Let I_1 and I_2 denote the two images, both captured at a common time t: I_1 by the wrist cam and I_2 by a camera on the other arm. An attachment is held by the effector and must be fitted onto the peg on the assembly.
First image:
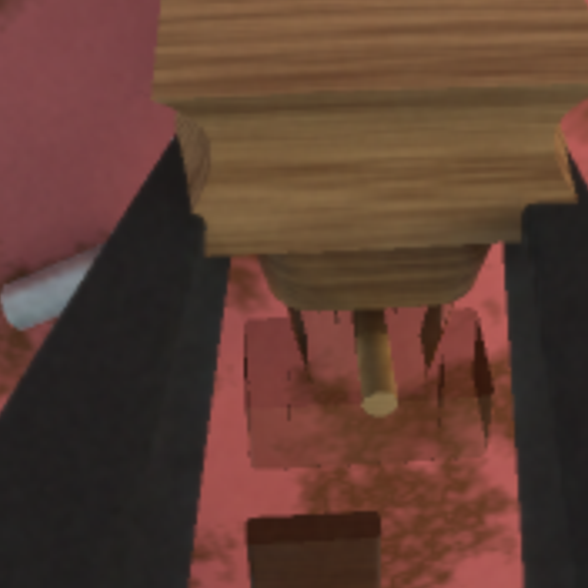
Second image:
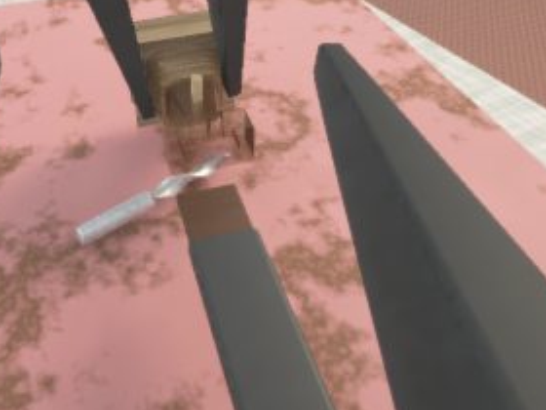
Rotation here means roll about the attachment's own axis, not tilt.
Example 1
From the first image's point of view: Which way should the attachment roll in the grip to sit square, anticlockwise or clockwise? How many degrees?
6° clockwise

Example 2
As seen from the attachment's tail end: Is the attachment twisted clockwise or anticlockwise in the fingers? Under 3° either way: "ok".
anticlockwise

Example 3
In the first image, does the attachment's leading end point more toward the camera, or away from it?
away

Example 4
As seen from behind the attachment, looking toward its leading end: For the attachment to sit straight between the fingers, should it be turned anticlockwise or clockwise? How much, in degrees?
6° clockwise
